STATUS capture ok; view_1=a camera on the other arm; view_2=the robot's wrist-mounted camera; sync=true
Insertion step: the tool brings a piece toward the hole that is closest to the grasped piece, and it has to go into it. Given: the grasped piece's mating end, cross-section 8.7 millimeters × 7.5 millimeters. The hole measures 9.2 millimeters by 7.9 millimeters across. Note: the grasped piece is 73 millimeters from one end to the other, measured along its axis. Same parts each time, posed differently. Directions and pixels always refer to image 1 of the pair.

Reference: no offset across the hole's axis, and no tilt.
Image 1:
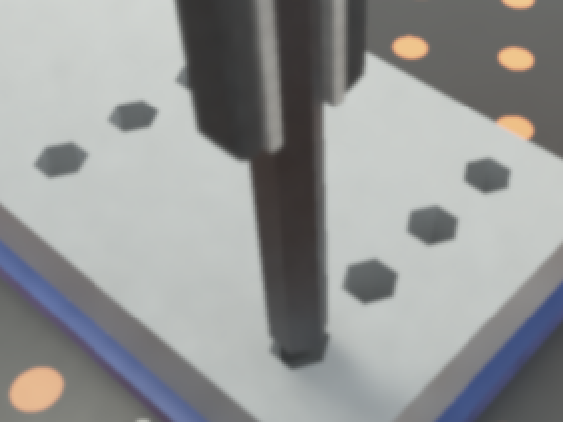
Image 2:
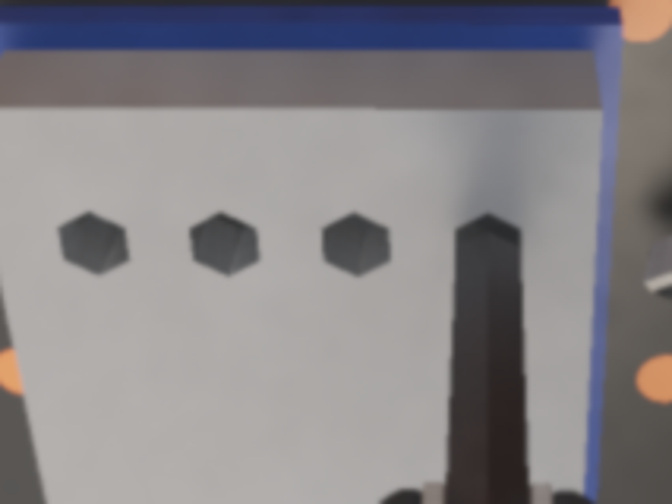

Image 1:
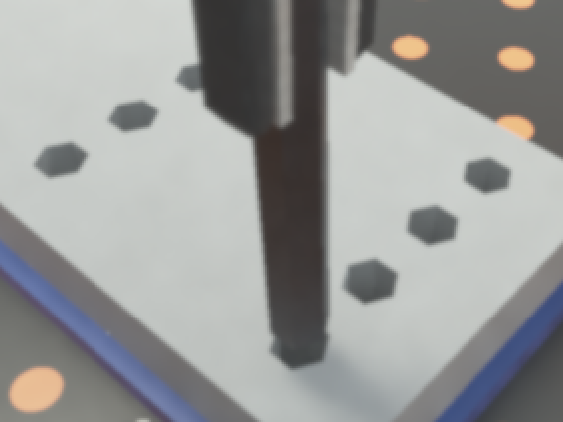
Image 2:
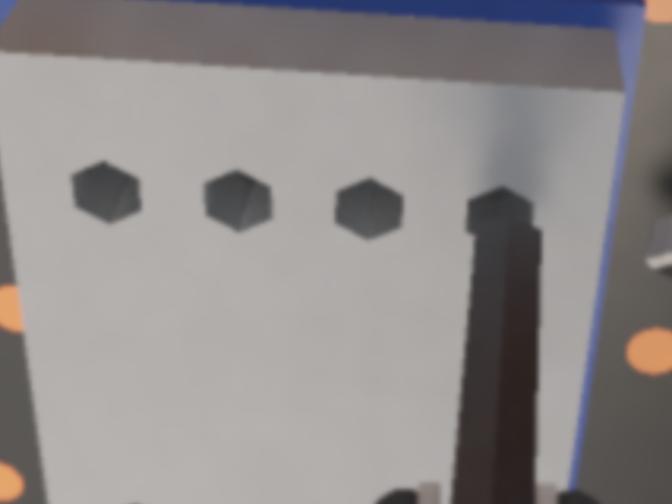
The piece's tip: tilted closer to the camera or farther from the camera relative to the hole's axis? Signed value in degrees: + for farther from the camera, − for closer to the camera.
-3
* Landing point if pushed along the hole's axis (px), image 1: (301, 352)

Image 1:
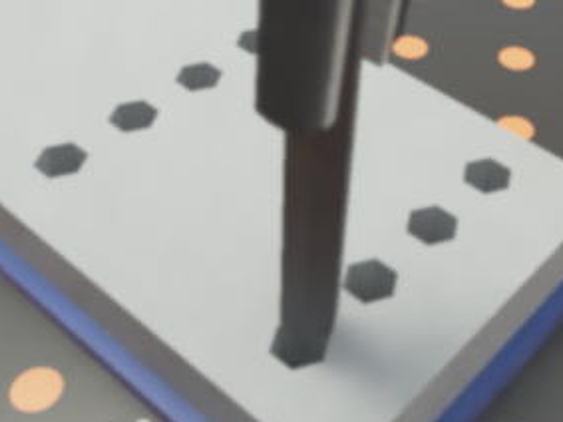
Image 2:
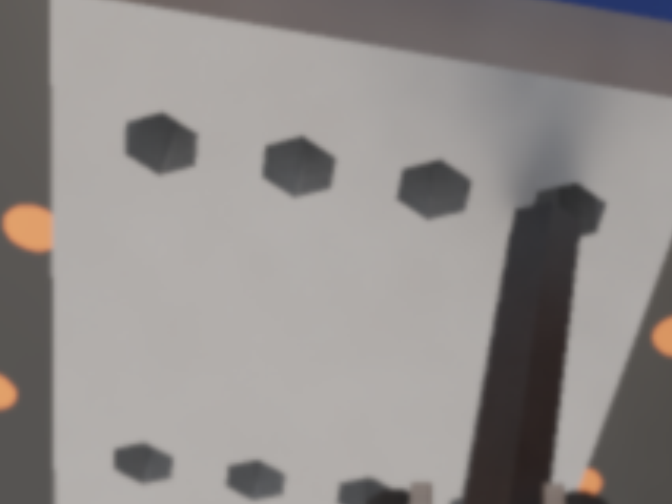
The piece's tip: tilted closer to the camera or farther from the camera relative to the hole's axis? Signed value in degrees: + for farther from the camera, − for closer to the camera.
-4
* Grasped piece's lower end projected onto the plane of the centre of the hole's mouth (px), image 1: (309, 330)

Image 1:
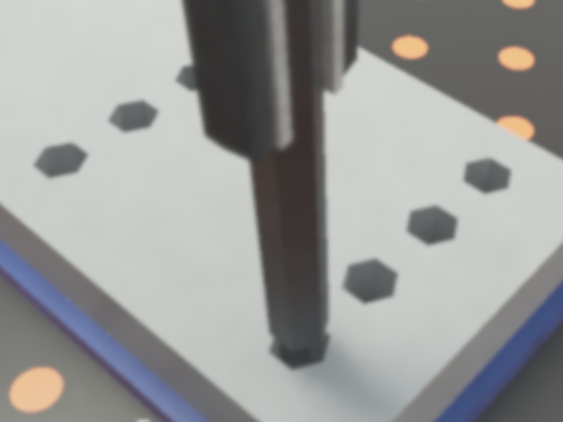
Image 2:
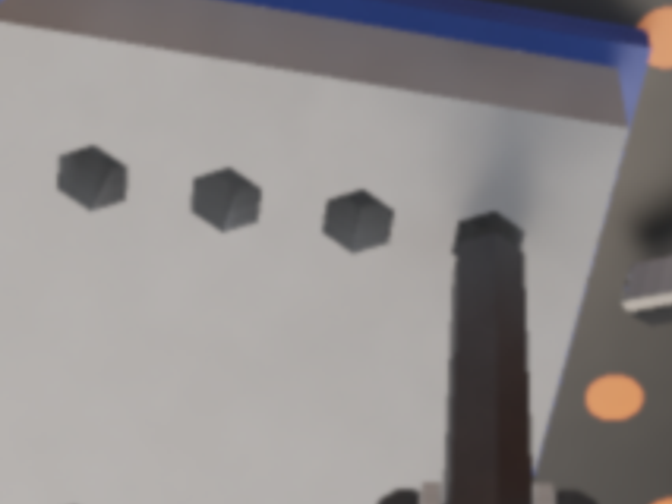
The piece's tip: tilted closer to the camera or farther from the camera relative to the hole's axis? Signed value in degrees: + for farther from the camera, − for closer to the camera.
0
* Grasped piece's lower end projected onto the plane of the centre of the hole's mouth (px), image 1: (300, 344)

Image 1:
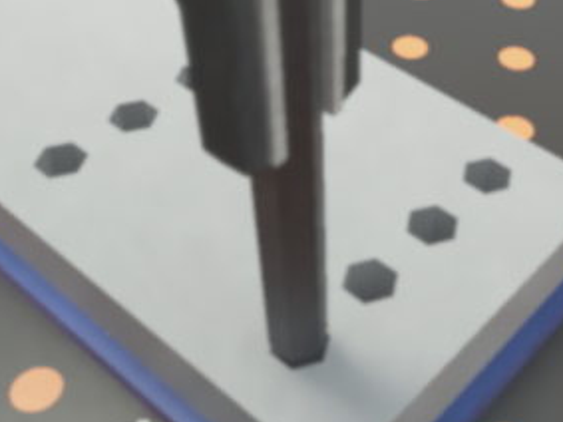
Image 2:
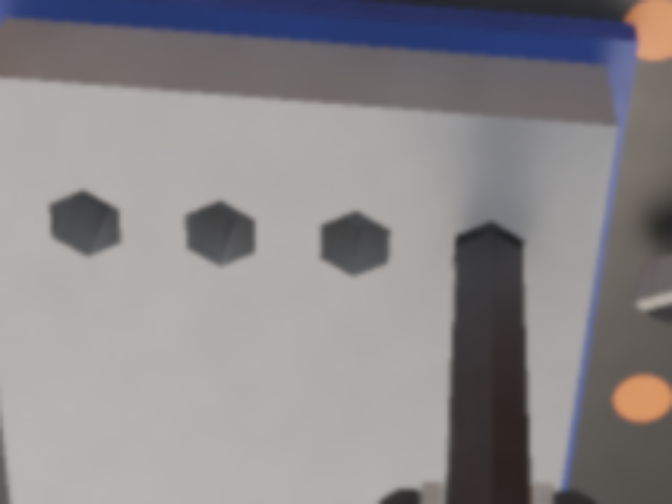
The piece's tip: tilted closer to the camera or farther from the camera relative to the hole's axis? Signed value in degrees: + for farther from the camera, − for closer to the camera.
0
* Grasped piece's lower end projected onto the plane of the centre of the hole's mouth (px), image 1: (298, 342)
